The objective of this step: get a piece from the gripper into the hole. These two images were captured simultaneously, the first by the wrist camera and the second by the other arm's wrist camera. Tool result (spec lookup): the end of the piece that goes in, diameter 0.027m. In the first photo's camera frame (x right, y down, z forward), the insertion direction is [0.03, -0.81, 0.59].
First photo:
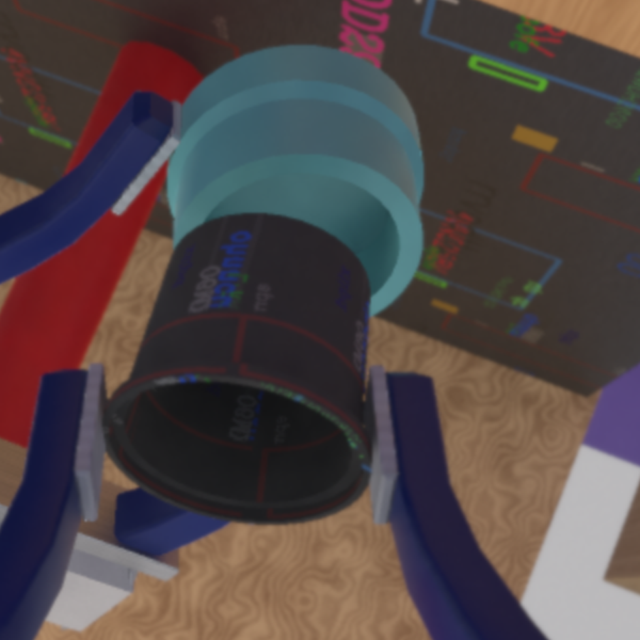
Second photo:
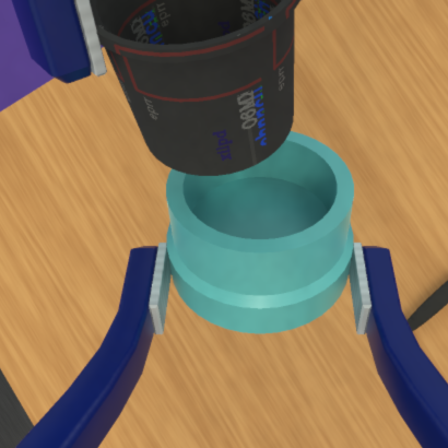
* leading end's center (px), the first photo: [268, 286]
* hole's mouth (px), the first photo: [296, 254]
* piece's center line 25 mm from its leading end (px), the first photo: [236, 444]
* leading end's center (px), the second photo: [217, 118]
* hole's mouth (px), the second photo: [260, 183]
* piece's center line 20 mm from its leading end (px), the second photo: [197, 18]
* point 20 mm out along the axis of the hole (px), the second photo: [260, 91]
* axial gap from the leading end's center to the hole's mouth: 13.0 mm
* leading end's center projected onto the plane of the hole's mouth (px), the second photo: [221, 175]
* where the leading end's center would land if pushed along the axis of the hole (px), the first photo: [267, 219]
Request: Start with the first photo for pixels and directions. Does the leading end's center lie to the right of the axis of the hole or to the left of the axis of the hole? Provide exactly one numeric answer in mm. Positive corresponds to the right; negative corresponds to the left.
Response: -4.1
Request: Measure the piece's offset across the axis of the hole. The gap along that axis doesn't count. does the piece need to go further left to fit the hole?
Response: no
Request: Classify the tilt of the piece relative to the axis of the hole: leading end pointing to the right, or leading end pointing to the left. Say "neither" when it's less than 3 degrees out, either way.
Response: right
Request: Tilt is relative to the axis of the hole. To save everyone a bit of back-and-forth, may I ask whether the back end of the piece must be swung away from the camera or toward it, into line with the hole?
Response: Toward
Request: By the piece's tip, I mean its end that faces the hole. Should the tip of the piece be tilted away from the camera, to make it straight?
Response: Yes
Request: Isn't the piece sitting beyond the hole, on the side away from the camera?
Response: No
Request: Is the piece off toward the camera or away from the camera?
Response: toward the camera
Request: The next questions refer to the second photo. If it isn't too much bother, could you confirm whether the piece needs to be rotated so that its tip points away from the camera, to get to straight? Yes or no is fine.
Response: No
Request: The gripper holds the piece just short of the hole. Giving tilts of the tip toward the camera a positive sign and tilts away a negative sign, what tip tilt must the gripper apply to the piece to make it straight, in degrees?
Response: +8°
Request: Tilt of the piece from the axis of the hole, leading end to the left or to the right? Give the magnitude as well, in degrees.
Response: right, 6 degrees
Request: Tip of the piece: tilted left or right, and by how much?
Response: Right by 6°
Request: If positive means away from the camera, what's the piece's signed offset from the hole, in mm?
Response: +2.9 mm
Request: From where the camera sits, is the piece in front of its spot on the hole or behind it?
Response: behind
